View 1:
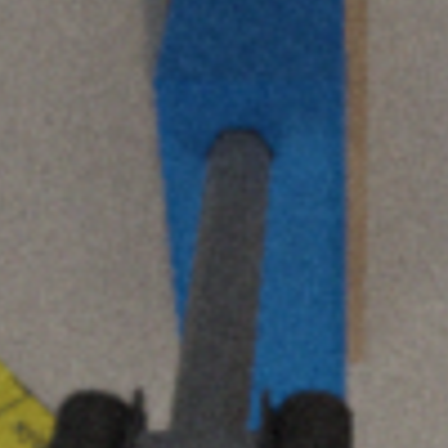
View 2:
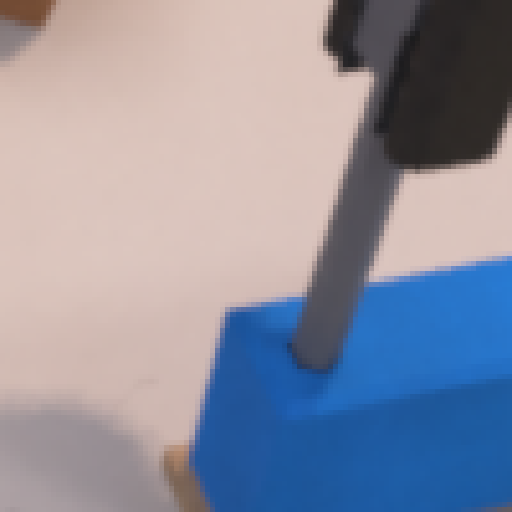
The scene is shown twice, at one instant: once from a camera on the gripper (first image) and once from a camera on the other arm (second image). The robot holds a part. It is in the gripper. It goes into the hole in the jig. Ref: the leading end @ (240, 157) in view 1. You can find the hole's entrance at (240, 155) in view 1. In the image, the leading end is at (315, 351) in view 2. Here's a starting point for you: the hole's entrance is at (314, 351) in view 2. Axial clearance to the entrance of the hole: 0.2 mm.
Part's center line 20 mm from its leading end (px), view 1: (228, 260)
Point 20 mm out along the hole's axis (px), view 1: (228, 257)
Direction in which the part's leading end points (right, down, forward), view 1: [0.00, -0.65, 0.76]
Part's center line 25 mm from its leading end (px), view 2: (356, 225)
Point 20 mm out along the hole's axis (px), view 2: (345, 253)
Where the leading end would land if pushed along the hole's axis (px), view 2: (315, 352)
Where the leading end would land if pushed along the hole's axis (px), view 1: (240, 156)
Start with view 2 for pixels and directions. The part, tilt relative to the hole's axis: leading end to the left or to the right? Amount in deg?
0°
